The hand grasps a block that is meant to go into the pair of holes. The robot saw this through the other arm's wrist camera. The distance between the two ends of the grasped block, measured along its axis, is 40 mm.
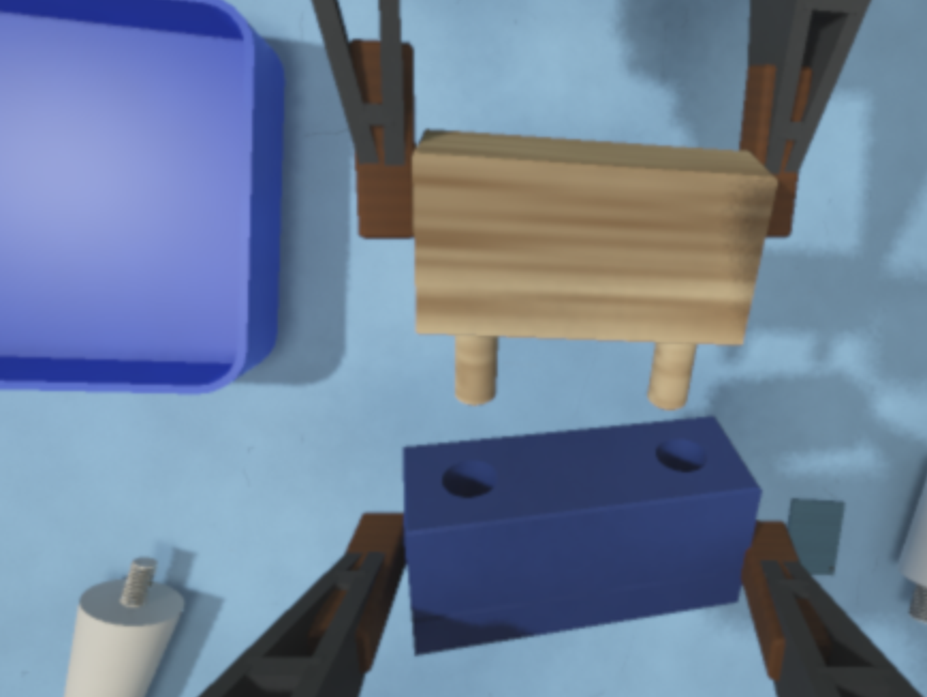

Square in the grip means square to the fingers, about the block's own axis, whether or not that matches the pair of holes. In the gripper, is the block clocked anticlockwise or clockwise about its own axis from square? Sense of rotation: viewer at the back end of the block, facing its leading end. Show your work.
Across its leading end, its midline runs from (455, 395) to (685, 401)
Square in the fingers, that would run from (455, 405) to (680, 392)
So it's rolled about 8° clockwise
=> Clockwise
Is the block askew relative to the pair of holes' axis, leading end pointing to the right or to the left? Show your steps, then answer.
Leading end at (572, 398)
30 mm back along its center line: (589, 223)
If it were straight, that would be at (582, 223)
The difference has a component of 7.2 px to the right
At about 7.02 px/mm, that's 7.2 / 7.02 = 1.0 mm
Its back end leans asin(1.0 / 30) = 2° that way, so its leading end points to the left
=> Left
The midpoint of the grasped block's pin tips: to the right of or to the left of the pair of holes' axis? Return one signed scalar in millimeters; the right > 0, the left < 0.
-1.6
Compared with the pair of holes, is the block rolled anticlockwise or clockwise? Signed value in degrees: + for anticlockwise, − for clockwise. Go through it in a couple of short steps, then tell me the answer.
Across its leading end, its midline runs from (455, 395) to (685, 401)
Matched to the pair of holes, that would run from (455, 405) to (680, 392)
So it's rolled about 8° clockwise
=> -8
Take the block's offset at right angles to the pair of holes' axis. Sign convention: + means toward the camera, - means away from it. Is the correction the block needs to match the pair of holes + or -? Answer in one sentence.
The correction is +.
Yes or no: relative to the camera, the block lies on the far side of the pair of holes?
Yes
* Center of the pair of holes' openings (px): (579, 466)
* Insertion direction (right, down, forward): [-0.06, 0.88, 0.47]
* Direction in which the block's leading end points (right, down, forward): [-0.09, 0.88, 0.46]
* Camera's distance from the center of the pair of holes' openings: 10.8 cm
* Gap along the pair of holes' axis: 0.8 mm
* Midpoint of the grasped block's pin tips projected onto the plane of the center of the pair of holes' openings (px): (572, 402)
